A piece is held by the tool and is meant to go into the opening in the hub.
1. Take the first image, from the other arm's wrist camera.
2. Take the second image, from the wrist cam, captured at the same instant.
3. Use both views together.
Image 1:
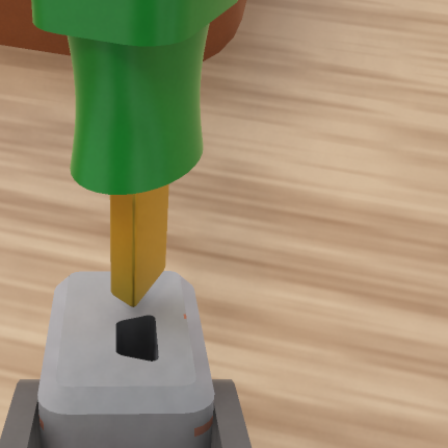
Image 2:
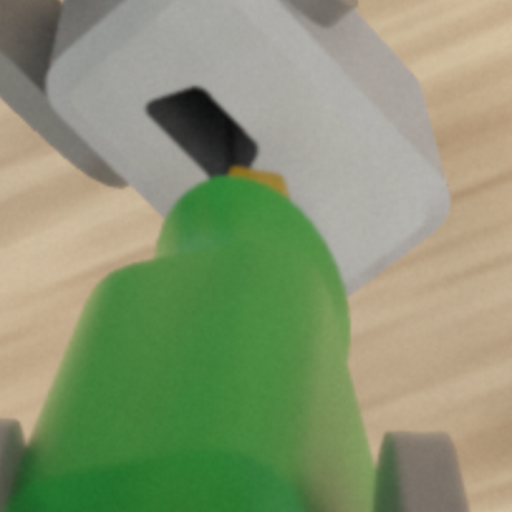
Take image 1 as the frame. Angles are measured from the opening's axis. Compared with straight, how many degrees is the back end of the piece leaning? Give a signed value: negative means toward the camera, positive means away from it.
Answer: -8°
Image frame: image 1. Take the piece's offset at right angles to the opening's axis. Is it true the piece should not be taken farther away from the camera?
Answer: Yes
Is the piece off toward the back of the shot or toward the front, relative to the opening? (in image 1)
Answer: Toward the back
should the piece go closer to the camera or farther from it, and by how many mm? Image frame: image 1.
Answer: closer to the camera, 8.4 mm
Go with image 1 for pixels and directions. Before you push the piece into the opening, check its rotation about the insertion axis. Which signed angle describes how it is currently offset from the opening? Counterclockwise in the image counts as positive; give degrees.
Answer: -26°
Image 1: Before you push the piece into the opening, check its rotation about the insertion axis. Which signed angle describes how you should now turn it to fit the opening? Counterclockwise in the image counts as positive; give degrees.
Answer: +26°
